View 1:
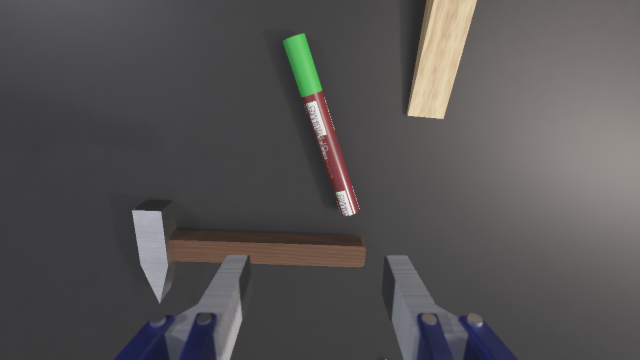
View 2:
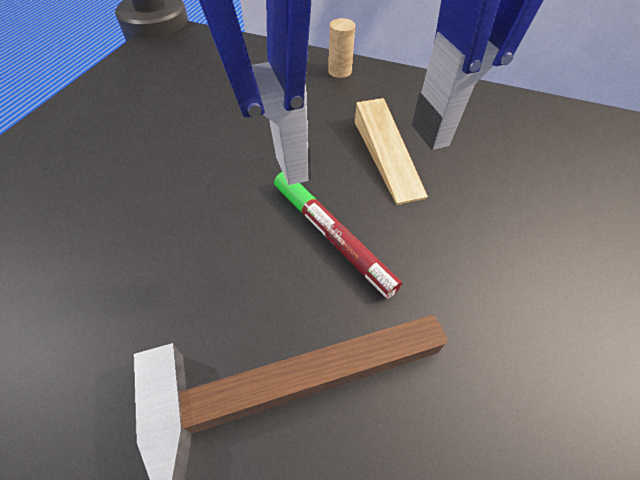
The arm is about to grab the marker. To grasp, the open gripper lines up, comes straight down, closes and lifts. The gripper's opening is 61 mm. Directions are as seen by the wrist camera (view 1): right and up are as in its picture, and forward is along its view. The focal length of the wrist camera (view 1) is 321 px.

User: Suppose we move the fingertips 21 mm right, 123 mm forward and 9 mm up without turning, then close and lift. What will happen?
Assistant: A finger catches its edge, and pushes it aside.
